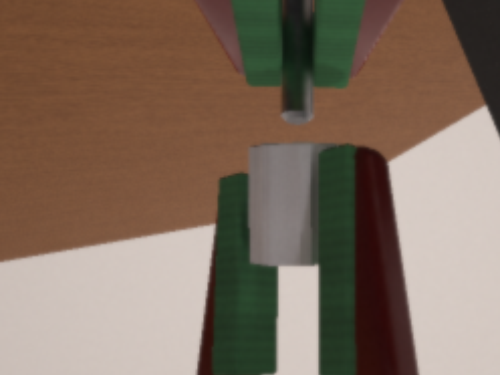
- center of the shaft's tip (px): (297,120)
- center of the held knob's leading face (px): (299,146)
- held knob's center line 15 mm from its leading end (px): (300,231)
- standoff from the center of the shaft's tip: 0.44 cm
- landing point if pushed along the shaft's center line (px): (299,123)
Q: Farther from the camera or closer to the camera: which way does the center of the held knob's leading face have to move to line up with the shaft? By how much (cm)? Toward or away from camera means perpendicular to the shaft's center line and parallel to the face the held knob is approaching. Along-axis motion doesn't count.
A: 0.12 cm closer
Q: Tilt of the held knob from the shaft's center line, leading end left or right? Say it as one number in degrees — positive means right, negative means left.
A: -1.0
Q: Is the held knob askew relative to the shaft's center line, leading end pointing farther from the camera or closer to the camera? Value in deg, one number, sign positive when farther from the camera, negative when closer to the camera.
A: -12.5
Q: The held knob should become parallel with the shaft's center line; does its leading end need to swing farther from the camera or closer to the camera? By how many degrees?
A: 12.5° farther
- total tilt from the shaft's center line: 12.5°
